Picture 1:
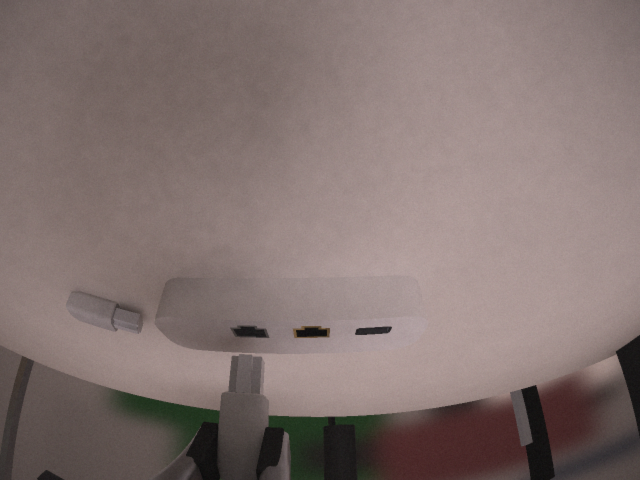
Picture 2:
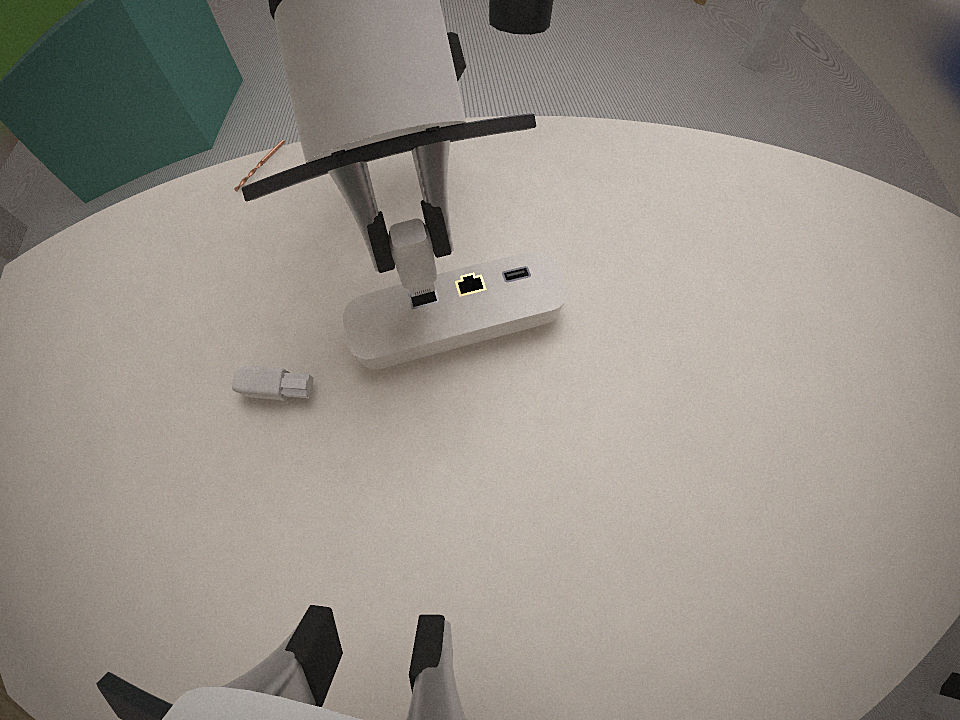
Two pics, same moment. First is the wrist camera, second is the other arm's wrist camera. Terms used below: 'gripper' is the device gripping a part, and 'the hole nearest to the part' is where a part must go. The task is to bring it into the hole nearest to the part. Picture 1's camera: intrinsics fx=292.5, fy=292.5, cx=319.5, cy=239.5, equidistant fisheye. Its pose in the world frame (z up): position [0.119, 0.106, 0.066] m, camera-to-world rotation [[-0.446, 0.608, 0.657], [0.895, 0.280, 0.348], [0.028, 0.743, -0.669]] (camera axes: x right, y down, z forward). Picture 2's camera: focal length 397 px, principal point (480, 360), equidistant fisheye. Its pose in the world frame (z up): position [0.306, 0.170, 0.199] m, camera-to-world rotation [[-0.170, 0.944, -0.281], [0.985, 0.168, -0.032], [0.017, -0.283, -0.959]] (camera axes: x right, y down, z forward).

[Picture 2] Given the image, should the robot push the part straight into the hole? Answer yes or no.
Yes. It's lined up and straight, so push it straight in.

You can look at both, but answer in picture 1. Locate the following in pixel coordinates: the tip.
(248, 358)

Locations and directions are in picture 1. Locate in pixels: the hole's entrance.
(250, 332)

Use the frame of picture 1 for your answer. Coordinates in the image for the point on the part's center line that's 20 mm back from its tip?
(245, 409)

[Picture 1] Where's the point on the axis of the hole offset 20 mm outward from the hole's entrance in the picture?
(245, 380)

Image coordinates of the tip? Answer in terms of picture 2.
(421, 288)

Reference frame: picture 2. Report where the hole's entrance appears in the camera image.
(423, 297)

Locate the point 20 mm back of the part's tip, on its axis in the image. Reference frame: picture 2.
(416, 267)

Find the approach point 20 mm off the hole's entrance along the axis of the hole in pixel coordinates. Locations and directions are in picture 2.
(418, 279)

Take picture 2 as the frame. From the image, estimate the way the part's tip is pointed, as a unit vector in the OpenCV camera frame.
[-0.02, 0.28, 0.96]

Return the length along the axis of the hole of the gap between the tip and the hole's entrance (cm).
1.10

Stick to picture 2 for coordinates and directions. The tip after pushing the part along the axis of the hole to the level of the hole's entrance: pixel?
(424, 298)

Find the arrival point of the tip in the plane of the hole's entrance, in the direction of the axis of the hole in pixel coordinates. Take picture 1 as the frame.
(250, 333)
